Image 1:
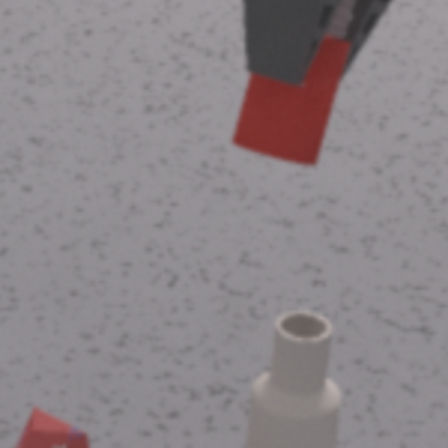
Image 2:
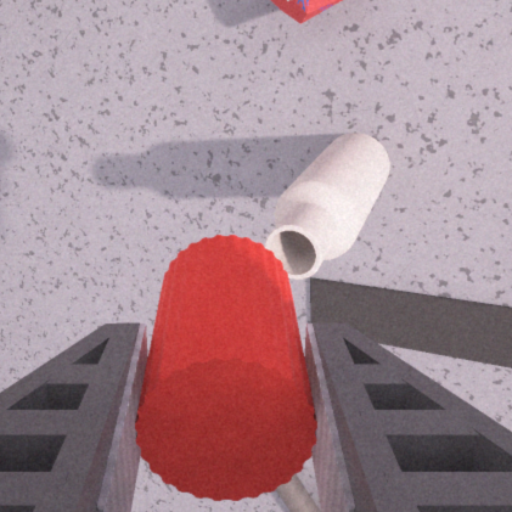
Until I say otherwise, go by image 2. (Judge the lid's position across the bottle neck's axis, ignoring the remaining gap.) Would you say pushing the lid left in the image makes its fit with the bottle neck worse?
No
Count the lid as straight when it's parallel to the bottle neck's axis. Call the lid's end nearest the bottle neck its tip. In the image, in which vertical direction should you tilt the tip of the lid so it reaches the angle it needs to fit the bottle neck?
Down
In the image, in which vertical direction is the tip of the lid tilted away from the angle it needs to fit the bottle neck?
Up
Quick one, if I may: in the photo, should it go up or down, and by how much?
Down, 13.3 mm
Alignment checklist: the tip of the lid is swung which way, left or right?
left
